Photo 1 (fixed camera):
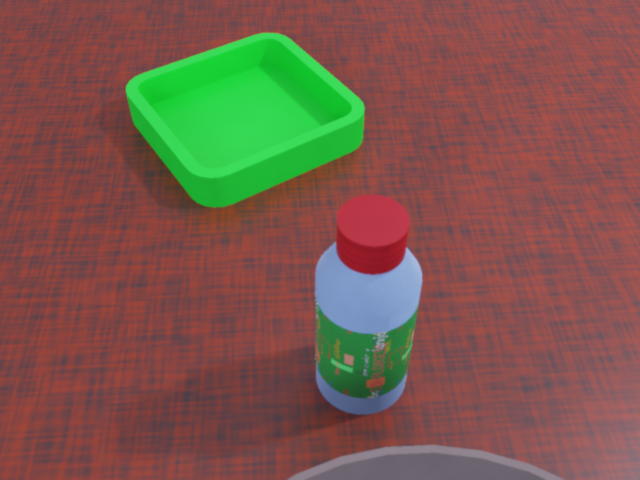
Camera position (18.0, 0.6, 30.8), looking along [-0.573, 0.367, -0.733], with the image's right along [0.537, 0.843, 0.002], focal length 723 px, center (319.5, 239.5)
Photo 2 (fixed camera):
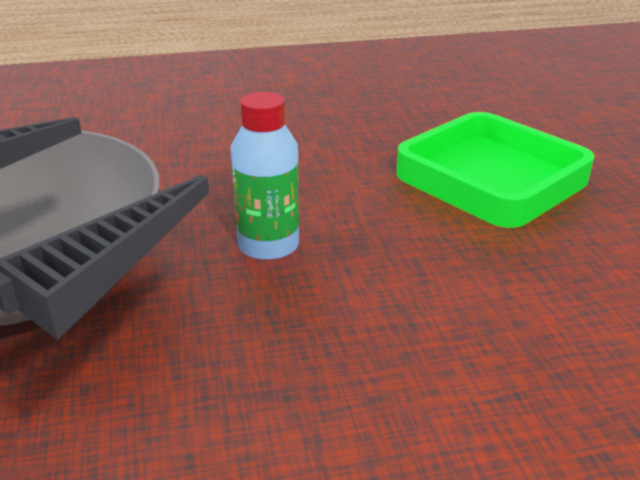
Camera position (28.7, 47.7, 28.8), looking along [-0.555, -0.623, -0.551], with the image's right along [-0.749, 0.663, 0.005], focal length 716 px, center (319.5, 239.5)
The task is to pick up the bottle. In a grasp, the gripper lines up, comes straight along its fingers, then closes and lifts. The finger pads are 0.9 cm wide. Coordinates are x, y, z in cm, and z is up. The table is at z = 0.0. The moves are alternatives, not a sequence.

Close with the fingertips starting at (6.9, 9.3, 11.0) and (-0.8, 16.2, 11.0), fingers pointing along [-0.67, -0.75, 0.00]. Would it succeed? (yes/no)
yes

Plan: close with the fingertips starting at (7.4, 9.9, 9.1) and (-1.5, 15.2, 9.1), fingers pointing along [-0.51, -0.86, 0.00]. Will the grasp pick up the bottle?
Yes.

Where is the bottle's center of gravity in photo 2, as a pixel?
(265, 184)
